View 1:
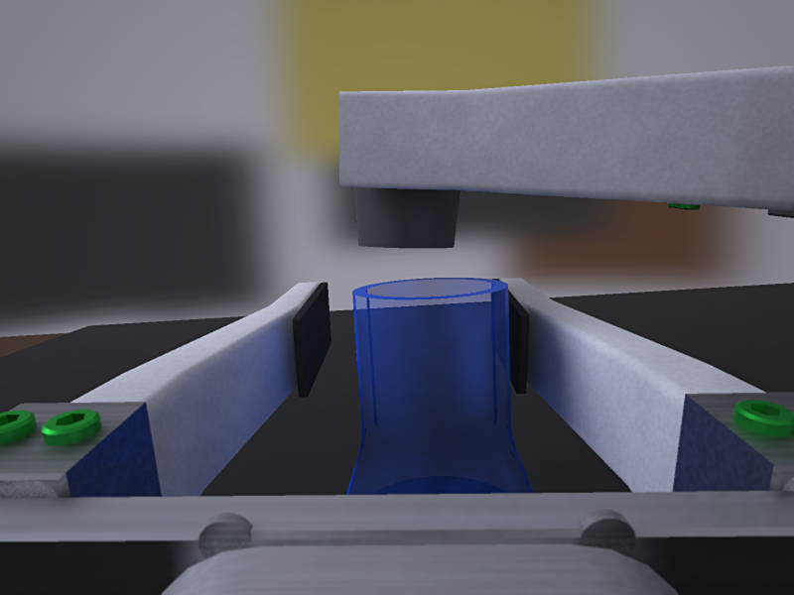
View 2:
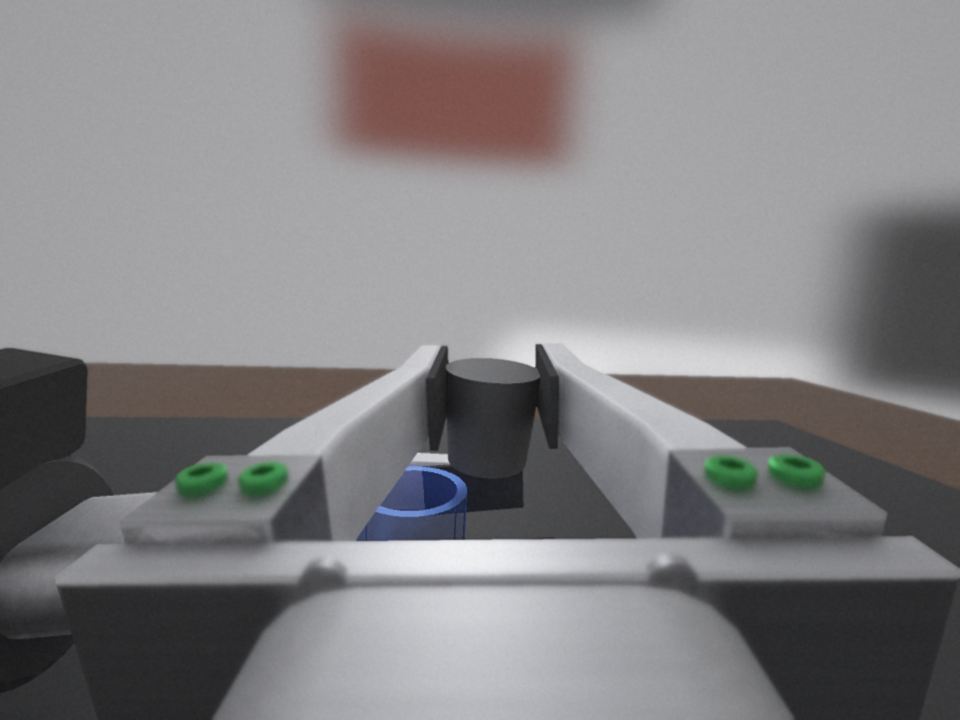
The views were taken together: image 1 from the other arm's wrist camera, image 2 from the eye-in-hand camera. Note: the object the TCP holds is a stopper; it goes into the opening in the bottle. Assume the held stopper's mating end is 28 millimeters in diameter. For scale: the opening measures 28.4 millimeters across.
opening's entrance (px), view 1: (429, 287)
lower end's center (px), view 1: (406, 246)
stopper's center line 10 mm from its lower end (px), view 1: (406, 208)
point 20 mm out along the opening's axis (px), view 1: (425, 196)
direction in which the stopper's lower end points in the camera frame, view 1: [-0.02, 0.99, 0.15]
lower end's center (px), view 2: (486, 459)
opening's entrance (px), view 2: (412, 488)
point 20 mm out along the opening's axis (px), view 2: (414, 427)
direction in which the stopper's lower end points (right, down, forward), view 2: [-0.07, 0.97, 0.24]
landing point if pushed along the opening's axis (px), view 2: (485, 482)
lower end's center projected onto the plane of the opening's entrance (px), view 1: (407, 276)

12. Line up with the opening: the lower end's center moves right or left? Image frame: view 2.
left

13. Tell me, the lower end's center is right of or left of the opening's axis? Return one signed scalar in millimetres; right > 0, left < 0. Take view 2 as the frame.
23.4

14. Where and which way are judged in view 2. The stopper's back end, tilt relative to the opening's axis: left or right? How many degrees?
right, 1°

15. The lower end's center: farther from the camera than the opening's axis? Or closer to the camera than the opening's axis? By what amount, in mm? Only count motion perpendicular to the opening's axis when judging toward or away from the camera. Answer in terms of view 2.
farther, 5.8 mm

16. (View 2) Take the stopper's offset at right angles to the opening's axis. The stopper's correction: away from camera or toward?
Toward the camera.

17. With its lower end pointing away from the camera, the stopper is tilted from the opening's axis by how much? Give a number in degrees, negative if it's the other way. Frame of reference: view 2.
4

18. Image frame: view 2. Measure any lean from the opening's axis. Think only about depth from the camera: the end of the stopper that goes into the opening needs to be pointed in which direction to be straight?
Toward the camera

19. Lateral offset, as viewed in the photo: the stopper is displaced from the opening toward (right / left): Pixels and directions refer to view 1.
Left

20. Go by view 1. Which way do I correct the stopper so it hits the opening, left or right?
right

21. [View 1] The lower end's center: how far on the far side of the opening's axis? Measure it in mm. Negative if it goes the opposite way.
23.5

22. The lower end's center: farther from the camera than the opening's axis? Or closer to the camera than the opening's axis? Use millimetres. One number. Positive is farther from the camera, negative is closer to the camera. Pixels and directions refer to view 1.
23.5
